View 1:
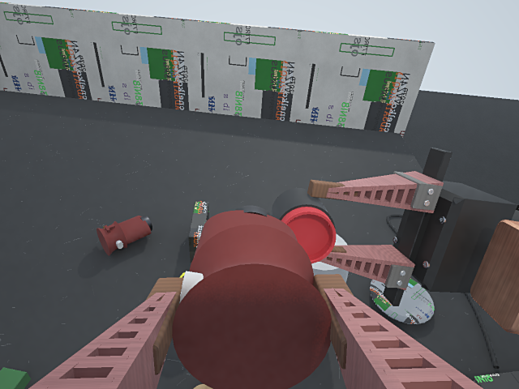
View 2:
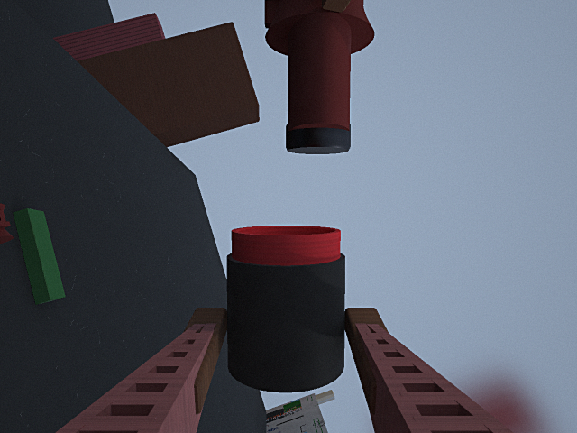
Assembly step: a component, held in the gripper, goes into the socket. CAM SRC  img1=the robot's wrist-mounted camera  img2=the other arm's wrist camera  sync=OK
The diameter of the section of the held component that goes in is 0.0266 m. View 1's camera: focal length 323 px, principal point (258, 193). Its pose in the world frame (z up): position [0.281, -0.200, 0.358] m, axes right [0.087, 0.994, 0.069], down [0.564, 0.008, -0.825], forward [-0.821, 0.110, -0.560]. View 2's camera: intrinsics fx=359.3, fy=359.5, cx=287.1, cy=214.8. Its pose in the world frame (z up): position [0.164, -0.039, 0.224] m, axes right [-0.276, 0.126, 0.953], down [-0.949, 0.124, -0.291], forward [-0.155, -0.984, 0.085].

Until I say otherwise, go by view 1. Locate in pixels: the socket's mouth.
(307, 238)

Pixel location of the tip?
(249, 230)

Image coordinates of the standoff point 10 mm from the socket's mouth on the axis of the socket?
(310, 246)

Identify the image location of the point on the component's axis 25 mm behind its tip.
(250, 255)

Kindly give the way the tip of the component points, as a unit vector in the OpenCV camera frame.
[-0.04, -0.30, 0.95]

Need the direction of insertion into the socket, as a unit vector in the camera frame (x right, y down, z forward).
[-0.03, -0.30, 0.95]

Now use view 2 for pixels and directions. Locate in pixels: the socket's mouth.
(286, 229)

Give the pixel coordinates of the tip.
(317, 150)

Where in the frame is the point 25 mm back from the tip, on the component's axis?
(318, 89)

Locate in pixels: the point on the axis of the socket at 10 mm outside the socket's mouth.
(286, 198)

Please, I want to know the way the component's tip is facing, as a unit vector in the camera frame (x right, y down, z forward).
[-0.01, 1.00, 0.06]

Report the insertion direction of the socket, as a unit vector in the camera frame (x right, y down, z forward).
[0.00, 1.00, 0.05]

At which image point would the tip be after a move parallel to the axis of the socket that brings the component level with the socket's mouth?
(317, 221)

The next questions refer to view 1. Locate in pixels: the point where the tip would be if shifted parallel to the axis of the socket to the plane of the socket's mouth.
(249, 209)

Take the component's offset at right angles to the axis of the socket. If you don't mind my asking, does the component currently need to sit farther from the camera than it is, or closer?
farther

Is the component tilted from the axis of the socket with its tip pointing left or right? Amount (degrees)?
1 degree left
